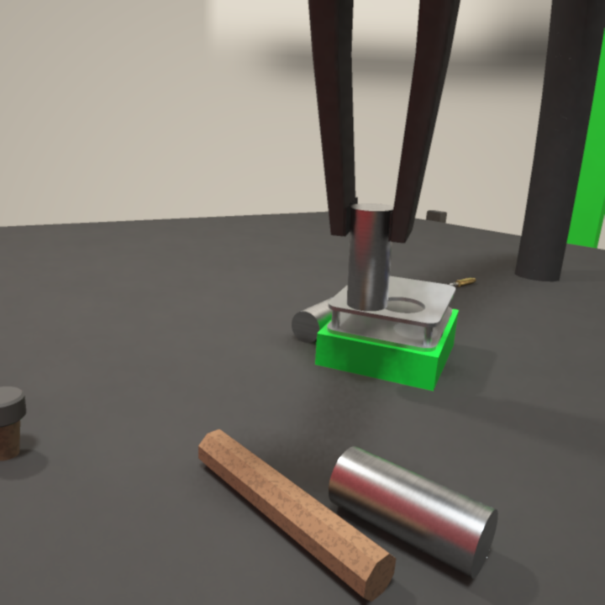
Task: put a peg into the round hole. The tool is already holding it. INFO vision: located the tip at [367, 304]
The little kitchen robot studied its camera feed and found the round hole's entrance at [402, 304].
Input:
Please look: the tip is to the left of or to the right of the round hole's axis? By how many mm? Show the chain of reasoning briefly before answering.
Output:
Tip at [367, 304], round hole at [402, 304]
Gap along the axis ≈ 10.3 mm
Pushed straight in, it lands at [365, 321]
Its miss has a component of 34.6 px to the left
Scale that way ≈ 1.77 px/mm
Offset = 34.6 / 1.77 = 19.5 mm
=> 19.5 mm left
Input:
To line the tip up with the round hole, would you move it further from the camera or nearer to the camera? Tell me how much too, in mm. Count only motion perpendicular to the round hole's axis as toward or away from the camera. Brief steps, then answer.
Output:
Tip at [367, 304], round hole at [402, 304]
Gap along the axis ≈ 10.3 mm
Pushed straight in, it lands at [365, 321]
Its miss has a component of 20.1 px nearer to the camera
Scale that way ≈ 0.63 px/mm
Offset = 20.1 / 0.63 = 31.9 mm
=> 31.9 mm further
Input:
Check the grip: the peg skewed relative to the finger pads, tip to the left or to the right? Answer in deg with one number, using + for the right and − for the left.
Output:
1
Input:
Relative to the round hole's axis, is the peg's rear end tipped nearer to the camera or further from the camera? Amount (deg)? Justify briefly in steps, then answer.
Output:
If it were straight, the peg would be seen about 70° from end-on
It's seen about 70° from end-on
Its rear end leans 70 - 70 = 0°
=> 0°
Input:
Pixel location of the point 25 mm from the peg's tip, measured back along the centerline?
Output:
[369, 259]
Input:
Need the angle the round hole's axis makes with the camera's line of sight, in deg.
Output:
70
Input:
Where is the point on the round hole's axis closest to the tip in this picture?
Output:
[403, 288]
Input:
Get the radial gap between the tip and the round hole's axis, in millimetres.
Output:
37.4
